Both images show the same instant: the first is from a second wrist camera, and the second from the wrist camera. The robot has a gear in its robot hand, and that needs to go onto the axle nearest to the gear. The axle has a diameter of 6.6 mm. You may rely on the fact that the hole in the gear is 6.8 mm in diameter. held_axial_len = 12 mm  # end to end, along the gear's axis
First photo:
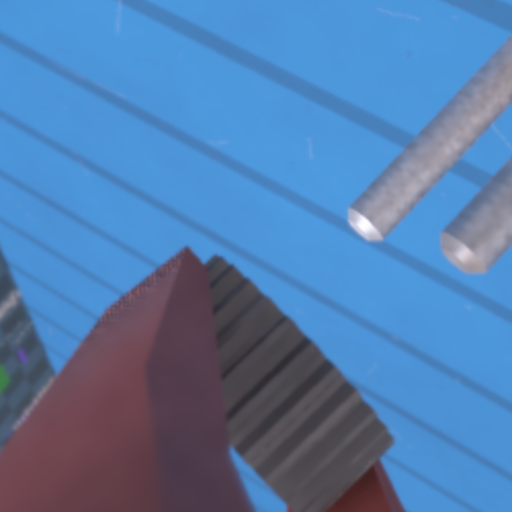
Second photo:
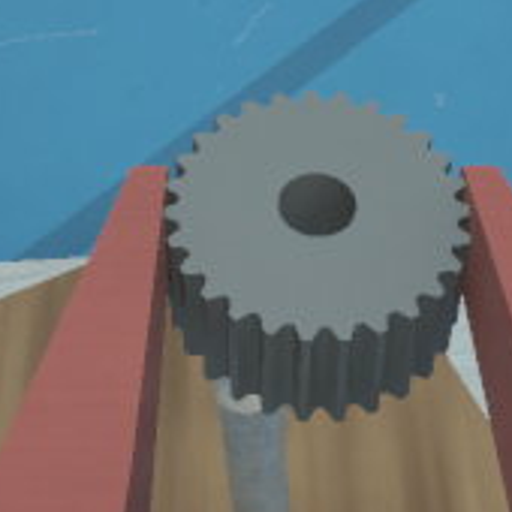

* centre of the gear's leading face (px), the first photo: (302, 348)
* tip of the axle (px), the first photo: (455, 260)
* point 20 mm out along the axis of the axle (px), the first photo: (331, 394)
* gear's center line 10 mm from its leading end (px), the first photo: (232, 415)
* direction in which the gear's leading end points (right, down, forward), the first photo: [0.73, -0.68, 0.10]
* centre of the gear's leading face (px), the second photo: (312, 286)
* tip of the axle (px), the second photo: (246, 376)
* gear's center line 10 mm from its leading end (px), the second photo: (316, 217)
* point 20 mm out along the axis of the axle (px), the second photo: (232, 254)
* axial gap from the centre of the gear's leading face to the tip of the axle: 18.7 mm
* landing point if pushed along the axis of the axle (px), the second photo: (319, 400)
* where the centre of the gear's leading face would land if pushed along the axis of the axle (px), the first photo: (424, 217)
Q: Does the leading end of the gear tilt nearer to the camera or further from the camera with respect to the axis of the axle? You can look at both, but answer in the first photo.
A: further
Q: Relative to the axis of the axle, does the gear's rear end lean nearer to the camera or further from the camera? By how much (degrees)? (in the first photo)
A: nearer, 2 degrees
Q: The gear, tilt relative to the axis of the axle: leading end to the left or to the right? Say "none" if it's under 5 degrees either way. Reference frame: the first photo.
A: none
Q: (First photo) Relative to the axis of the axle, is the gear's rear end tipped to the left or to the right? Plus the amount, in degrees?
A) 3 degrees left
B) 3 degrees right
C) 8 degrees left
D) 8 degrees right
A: A
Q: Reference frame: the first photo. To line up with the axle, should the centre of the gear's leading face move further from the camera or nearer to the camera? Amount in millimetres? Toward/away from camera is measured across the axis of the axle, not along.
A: further, 5.7 mm
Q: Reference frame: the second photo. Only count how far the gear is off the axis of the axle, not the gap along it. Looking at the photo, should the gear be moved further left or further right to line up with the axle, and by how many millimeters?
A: Further left, 7.2 mm
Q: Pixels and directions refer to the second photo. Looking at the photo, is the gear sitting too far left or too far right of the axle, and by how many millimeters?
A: Too far right, 7.2 mm
